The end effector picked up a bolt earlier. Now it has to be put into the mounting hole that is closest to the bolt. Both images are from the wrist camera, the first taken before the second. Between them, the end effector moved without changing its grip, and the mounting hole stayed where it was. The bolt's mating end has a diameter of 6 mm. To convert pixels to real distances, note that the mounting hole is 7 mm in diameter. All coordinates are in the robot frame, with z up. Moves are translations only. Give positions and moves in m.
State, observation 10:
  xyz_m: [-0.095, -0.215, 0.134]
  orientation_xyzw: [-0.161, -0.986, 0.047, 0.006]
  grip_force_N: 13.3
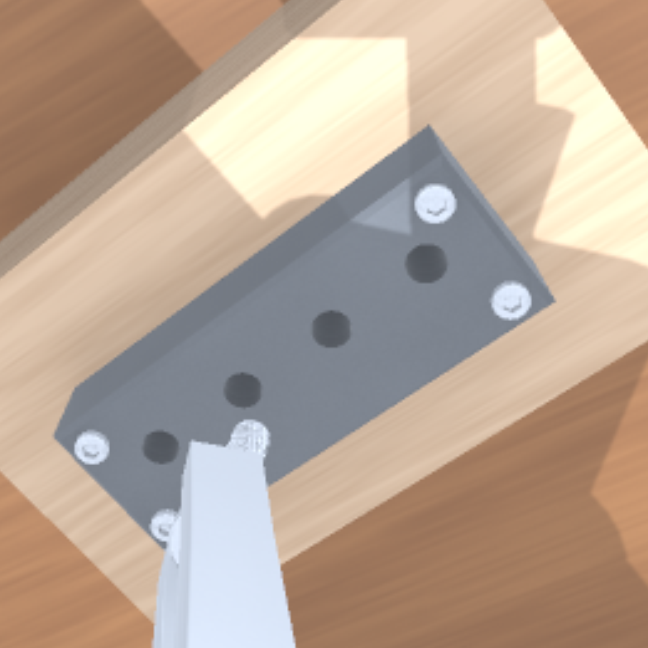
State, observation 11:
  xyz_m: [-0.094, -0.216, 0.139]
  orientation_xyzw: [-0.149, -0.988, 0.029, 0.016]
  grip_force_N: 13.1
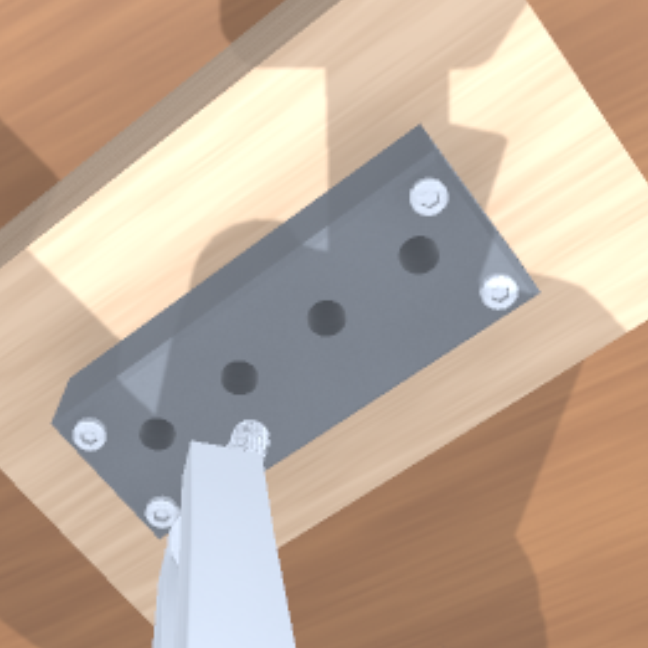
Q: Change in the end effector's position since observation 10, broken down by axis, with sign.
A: [0.001, -0.001, 0.005]
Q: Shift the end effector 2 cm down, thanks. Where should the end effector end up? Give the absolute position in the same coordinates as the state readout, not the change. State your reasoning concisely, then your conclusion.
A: Now at [-0.094, -0.216, 0.139]
Move by [0.000, 0.000, -0.020]
x: -0.094 + 0.000 = -0.094
y: -0.216 + 0.000 = -0.216
z: 0.139 - 0.020 = 0.119
So: [-0.094, -0.216, 0.119]
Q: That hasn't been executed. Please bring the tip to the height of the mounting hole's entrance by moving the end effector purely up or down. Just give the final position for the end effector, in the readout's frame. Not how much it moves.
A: [-0.094, -0.216, 0.114]
